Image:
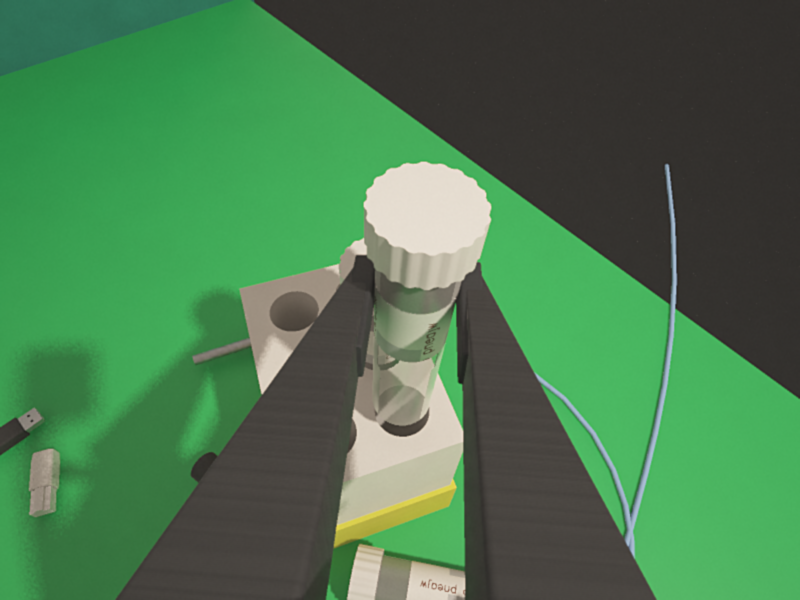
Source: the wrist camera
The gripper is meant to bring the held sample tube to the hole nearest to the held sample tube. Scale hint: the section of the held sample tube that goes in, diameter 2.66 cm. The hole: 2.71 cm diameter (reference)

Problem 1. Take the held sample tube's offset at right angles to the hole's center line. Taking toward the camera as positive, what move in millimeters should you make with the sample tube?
-2.1 mm
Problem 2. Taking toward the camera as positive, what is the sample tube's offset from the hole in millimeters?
2.1 mm
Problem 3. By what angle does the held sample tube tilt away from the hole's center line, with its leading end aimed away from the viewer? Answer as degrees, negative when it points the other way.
1
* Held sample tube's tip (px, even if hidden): (401, 398)
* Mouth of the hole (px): (402, 410)
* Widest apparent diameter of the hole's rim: 55 px
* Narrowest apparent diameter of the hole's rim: 51 px
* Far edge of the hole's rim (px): (404, 385)
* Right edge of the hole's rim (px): (429, 412)
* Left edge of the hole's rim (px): (374, 408)
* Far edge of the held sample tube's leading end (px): (403, 374)
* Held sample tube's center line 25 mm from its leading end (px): (404, 374)
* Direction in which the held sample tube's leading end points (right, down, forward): [-0.05, 0.56, 0.83]
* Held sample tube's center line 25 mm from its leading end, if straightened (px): (403, 373)
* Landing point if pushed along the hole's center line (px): (400, 414)
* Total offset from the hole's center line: 2.3 mm
